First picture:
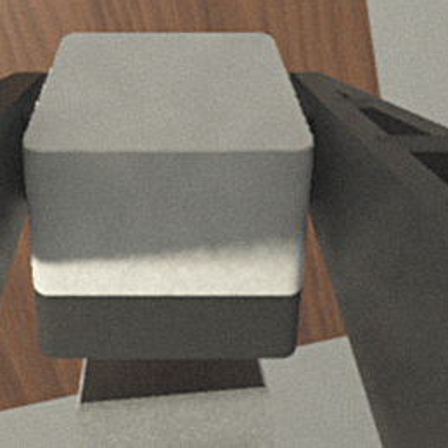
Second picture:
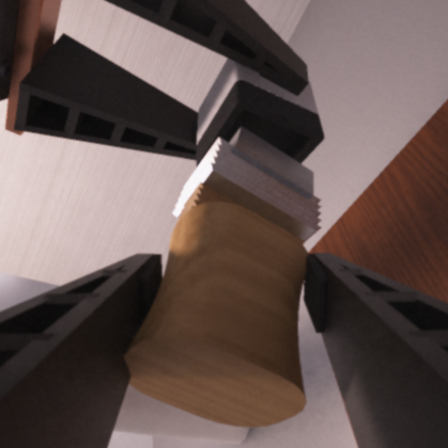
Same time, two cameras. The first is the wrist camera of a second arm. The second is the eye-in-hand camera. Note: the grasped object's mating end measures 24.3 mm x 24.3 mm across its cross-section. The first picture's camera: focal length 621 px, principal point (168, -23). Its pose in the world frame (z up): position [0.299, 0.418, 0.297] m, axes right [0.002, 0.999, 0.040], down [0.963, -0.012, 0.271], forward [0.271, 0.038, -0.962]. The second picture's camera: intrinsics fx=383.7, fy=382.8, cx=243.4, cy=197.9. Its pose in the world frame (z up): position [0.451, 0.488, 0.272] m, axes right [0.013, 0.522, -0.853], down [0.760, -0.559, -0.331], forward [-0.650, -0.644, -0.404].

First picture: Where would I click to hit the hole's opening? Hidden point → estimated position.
(168, 262)
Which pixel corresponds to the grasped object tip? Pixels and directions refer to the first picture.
(169, 336)
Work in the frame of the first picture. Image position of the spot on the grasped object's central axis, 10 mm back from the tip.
(174, 403)
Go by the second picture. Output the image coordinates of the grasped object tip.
(255, 175)
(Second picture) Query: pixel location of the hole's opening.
(258, 152)
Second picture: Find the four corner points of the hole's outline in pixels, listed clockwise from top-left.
(243, 109), (314, 139), (270, 187), (205, 165)
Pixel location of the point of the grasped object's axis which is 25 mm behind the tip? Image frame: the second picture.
(242, 235)
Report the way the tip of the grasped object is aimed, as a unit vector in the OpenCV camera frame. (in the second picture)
[0.14, -0.64, 0.76]
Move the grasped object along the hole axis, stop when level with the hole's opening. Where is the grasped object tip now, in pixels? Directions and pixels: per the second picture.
(252, 149)
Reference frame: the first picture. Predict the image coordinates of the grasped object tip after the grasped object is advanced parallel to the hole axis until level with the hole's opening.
(169, 275)
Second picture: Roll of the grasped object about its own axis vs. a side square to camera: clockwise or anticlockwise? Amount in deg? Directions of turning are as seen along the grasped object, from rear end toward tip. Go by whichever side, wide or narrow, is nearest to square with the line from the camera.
23.9° clockwise
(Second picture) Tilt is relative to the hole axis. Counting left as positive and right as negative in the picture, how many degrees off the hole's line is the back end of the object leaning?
9.8°
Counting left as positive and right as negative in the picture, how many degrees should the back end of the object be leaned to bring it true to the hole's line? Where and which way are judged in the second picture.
-9.8°
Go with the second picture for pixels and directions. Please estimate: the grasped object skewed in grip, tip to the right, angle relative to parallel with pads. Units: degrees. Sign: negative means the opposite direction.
+9.4
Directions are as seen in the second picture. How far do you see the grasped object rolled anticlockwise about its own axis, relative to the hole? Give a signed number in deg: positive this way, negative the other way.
-2.4
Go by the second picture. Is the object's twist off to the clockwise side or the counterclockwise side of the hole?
clockwise
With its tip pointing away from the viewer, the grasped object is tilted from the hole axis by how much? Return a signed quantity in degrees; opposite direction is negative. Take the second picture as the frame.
+11.7
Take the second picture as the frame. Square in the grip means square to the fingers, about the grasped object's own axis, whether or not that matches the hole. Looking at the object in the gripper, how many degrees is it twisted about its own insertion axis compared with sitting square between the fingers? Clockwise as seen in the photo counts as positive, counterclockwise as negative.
31.1°
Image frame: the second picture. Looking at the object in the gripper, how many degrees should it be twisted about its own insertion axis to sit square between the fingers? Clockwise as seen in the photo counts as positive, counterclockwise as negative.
-31.1°
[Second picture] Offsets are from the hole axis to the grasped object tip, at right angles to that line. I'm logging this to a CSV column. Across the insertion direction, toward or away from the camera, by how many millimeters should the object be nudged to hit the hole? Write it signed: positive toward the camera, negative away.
-1
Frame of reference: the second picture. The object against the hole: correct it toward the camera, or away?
away
